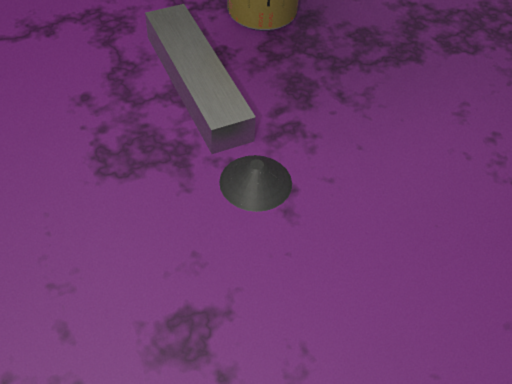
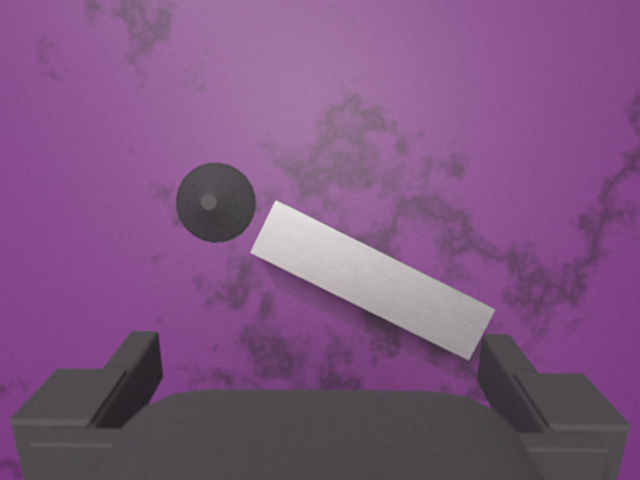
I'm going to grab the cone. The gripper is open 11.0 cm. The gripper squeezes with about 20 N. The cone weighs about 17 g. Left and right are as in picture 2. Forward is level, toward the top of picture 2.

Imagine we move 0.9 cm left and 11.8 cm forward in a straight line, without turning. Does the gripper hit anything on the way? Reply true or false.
false
